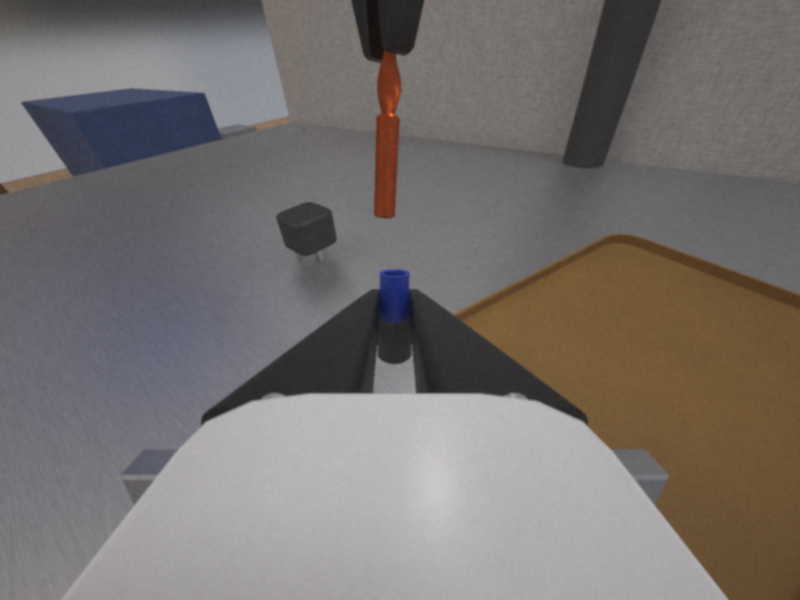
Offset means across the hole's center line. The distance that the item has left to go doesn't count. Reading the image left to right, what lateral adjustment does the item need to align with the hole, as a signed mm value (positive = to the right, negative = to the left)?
+4.1 mm
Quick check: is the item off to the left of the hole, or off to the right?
It's off to the left.
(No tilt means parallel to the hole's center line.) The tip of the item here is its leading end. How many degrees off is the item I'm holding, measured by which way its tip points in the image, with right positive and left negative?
-3°
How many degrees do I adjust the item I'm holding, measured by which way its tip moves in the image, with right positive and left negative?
3°
